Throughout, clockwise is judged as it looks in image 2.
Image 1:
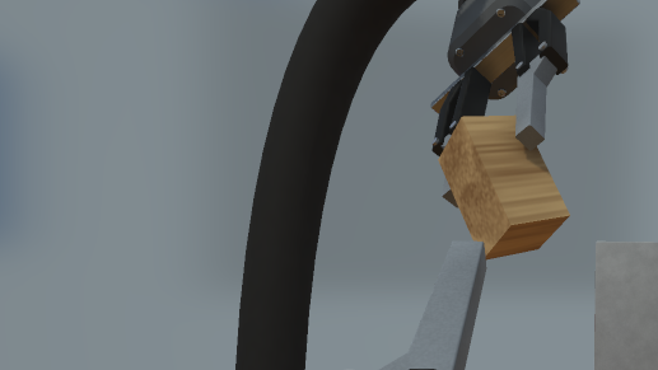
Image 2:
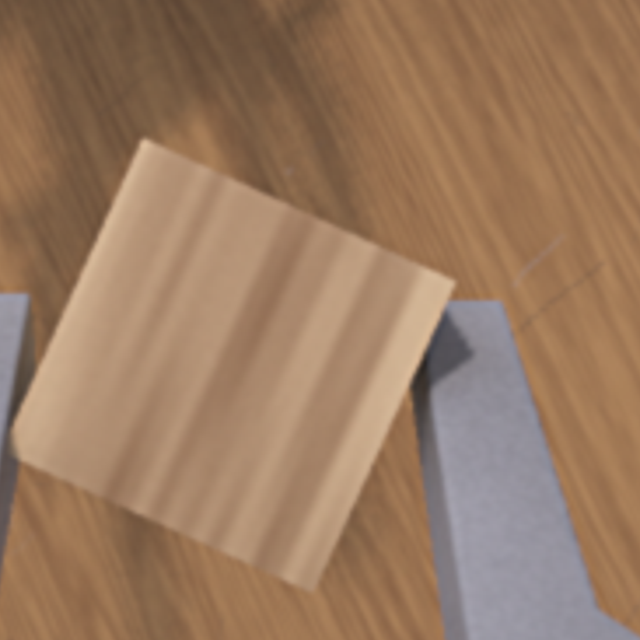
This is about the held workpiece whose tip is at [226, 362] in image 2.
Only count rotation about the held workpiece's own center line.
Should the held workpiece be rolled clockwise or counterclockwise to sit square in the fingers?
Counterclockwise
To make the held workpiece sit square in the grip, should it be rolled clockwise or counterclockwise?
Counterclockwise
